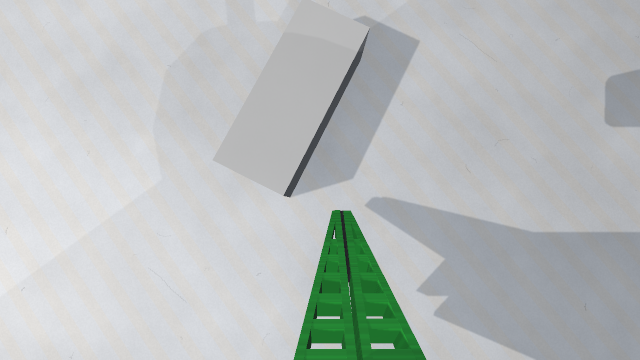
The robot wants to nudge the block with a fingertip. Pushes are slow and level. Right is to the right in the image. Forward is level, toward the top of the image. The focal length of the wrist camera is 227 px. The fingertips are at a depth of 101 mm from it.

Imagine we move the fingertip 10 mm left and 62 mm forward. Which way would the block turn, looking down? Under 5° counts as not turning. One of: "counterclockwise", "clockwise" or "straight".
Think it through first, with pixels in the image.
The push goes from (341, 213) to (318, 82).
In the image, it goes mostly up.
The center of mass is at (296, 103).
The push's line passes right of the center of mass.
Pushing up, right of the center of mass, turns it counterclockwise.
Answer: counterclockwise
